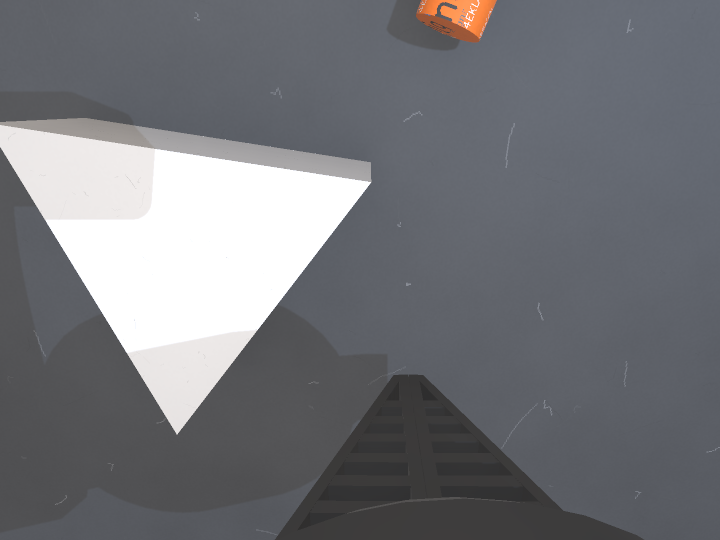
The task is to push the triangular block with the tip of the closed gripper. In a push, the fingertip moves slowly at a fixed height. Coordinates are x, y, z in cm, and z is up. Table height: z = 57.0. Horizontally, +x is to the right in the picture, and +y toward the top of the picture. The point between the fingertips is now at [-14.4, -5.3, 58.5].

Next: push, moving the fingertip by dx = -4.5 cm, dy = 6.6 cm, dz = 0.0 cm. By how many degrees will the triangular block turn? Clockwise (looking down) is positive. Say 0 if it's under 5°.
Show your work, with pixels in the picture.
The push goes from [407, 397] to [233, 167].
In the picture, it goes mostly up.
The center of mass is at [205, 240].
The push's line passes right of the center of mass.
Pushing up, right of the center of mass, turns it counterclockwise.
Answer: -42
